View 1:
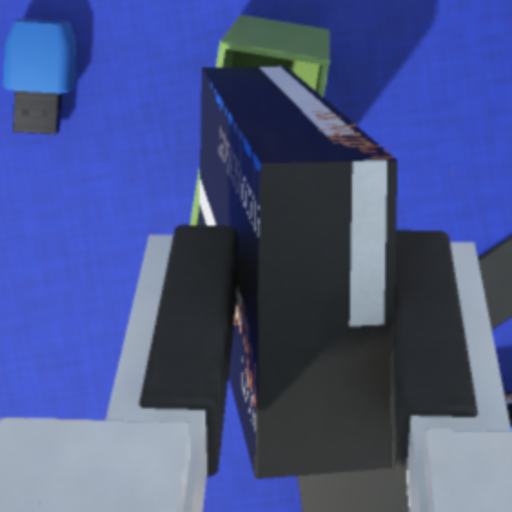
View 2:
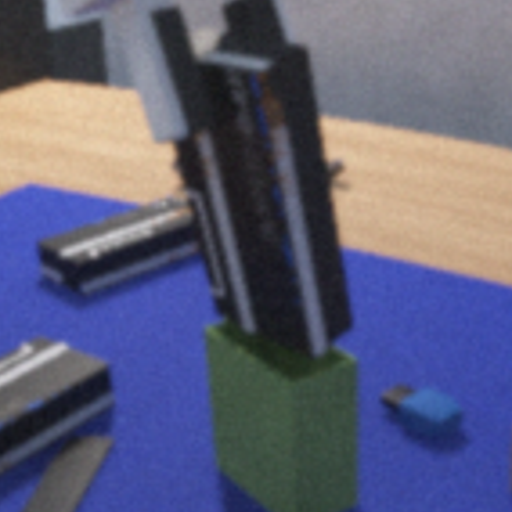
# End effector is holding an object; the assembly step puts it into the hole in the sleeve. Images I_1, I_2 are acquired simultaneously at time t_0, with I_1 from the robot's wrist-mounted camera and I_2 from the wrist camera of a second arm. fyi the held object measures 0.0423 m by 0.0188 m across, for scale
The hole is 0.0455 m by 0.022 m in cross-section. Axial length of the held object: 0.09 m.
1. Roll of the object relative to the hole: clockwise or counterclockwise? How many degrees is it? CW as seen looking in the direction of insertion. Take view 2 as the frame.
Counterclockwise, 8°
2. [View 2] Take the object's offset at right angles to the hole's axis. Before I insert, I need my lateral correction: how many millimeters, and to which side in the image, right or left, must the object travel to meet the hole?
1.9 mm, left
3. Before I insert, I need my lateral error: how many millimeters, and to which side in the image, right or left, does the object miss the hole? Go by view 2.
1.9 mm, right
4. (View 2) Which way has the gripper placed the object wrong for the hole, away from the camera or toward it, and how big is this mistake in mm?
Away from the camera, 1.9 mm.
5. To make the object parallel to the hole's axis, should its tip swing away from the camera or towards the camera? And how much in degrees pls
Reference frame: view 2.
Towards, 9°
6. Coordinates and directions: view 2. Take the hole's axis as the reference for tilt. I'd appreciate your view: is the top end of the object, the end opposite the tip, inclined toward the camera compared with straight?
Yes
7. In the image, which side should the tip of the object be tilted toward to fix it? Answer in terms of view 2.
Left
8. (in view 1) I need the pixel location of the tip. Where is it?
(242, 163)
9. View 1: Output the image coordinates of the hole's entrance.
(257, 156)
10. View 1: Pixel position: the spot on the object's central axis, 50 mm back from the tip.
(279, 231)
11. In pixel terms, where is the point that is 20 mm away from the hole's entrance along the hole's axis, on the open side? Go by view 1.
(250, 180)
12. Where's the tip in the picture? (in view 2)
(283, 321)
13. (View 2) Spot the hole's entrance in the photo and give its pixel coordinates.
(278, 342)
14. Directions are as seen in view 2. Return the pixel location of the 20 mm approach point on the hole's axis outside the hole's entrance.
(275, 283)
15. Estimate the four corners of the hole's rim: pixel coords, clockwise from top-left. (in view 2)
(209, 326), (265, 307), (352, 358), (293, 382)
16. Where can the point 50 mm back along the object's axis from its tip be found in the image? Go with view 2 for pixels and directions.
(253, 179)
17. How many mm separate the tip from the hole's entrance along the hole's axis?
6.1 mm
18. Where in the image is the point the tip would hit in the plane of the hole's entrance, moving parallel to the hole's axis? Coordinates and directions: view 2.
(284, 338)
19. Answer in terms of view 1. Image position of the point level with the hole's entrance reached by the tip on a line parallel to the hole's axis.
(245, 156)
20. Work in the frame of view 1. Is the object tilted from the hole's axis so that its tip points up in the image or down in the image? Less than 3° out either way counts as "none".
none
